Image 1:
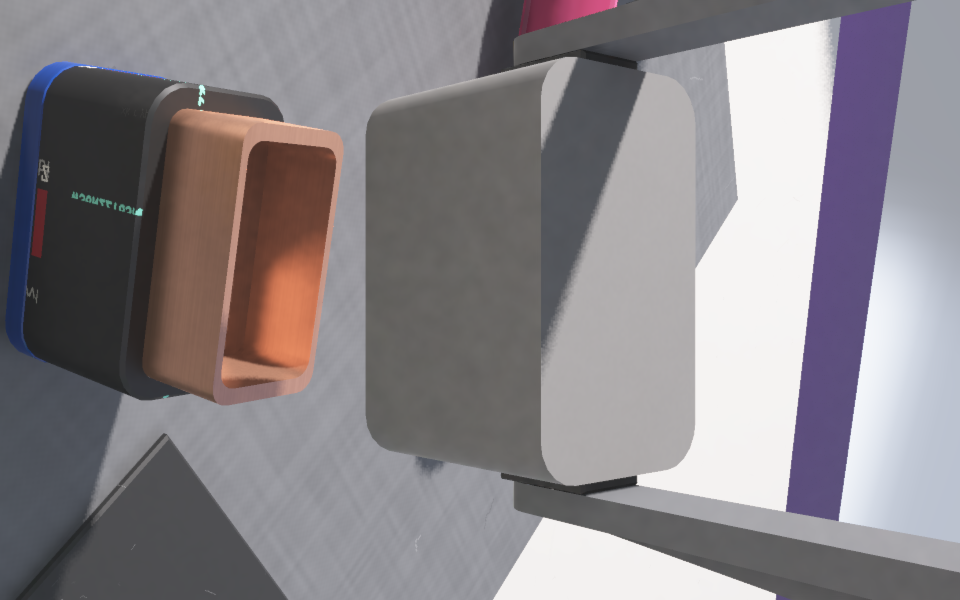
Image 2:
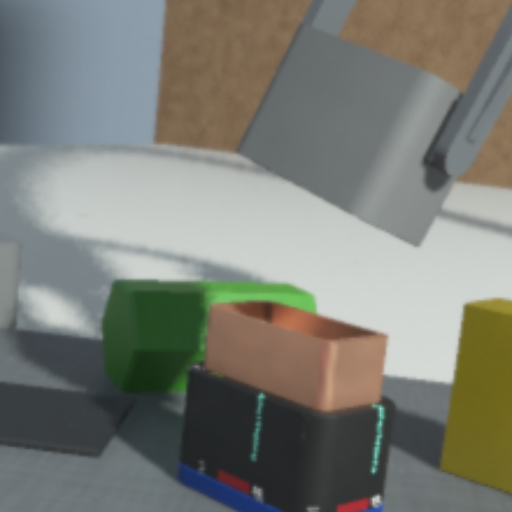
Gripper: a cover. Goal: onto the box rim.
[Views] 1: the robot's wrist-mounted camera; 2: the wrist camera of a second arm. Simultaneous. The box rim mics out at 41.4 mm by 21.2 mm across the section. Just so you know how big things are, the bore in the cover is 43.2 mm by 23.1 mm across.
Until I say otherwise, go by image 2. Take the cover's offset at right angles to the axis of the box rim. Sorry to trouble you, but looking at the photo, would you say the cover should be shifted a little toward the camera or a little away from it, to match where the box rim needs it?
away

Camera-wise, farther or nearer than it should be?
Nearer

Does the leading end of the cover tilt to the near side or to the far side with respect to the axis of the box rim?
near side

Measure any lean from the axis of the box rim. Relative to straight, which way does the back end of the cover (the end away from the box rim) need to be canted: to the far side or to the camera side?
Camera side

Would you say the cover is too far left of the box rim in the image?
No

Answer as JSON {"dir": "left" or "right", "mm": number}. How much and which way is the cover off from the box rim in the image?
{"dir": "right", "mm": 3}

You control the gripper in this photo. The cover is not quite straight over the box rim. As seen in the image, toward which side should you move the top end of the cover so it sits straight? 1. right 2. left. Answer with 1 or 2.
2

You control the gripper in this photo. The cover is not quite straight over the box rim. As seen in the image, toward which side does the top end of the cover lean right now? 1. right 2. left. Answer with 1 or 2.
1

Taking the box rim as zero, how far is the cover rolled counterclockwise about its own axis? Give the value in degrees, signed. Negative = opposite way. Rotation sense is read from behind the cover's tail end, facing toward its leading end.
-1
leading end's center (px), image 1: [443, 276]
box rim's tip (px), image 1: [280, 265]
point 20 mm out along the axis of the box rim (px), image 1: [385, 295]
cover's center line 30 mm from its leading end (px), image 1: [608, 272]
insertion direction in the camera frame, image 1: [-0.83, -0.22, 0.51]
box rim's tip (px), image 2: [296, 319]
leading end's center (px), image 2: [324, 198]
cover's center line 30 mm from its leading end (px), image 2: [388, 77]
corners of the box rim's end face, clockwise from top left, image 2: [203, 304], [266, 299], [394, 336], [331, 343]
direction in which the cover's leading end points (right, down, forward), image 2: [-0.45, 0.88, 0.16]
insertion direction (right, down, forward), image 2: [-0.10, 0.97, 0.21]
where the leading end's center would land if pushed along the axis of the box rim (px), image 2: [310, 324]
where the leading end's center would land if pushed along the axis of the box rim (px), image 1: [285, 235]

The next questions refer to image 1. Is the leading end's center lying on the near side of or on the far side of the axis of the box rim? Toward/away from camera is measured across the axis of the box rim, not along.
near side

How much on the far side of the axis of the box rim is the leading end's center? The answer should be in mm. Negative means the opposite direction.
-1
